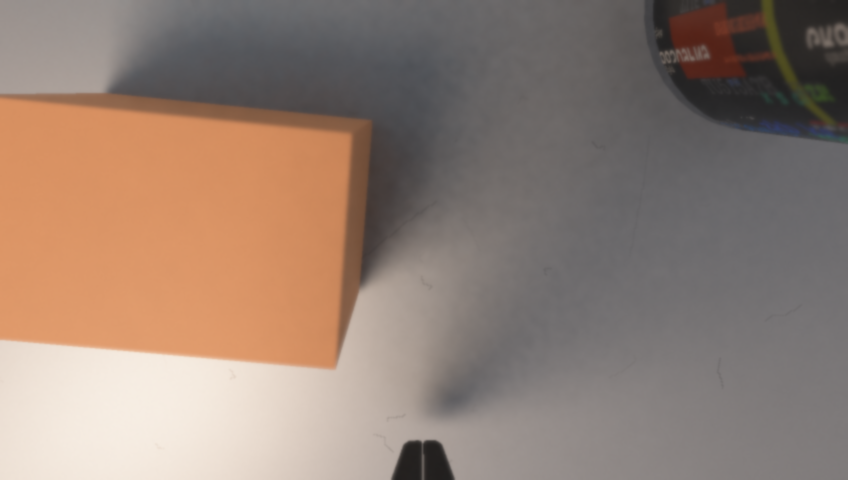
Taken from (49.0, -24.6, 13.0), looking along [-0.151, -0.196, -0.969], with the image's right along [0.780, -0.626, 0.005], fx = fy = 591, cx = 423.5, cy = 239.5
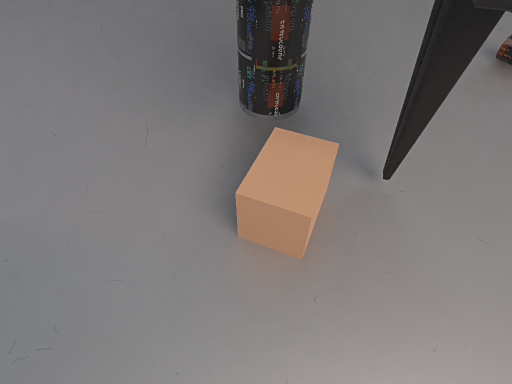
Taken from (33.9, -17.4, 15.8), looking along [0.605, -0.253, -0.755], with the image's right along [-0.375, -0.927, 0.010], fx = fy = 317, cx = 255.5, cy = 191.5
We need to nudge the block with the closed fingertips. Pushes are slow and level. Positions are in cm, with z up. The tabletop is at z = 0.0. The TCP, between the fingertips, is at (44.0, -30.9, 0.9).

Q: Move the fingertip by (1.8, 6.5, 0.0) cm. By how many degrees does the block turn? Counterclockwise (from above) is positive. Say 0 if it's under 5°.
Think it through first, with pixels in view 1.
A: The push goes from (422, 447) to (293, 179).
In view 1, it goes mostly up.
The center of mass is at (205, 214). Projected to the push's height, it's at (224, 204).
The push's line passes right of the center of mass.
Pushing up, right of the center of mass, turns it counterclockwise.
Answer: 37
